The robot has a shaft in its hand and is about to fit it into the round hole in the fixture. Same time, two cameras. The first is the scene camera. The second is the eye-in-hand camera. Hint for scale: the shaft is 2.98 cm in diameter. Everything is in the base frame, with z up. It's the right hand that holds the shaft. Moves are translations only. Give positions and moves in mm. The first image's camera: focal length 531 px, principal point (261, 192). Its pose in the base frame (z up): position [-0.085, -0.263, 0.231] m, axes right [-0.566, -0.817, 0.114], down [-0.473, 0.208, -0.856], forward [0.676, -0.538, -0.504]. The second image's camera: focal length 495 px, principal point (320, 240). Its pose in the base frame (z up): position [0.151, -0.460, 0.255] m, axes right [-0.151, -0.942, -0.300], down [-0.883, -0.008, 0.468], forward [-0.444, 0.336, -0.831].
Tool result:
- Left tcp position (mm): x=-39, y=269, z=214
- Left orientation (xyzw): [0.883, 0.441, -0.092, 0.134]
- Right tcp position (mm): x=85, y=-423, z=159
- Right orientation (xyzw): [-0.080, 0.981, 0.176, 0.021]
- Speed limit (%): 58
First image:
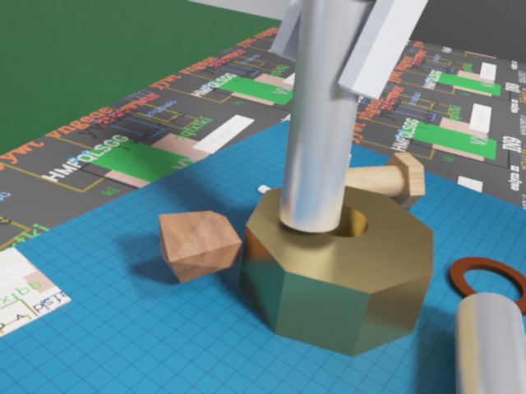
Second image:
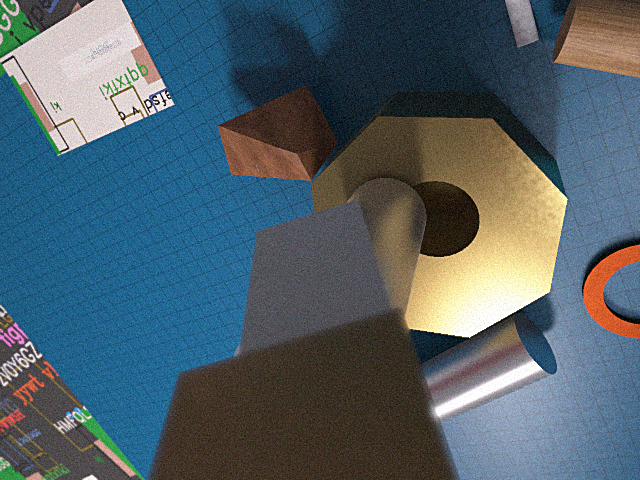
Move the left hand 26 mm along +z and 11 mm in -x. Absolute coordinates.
x=-50, y=269, z=240
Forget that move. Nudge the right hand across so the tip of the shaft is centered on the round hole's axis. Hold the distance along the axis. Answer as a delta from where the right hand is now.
x=-3, y=-18, z=0
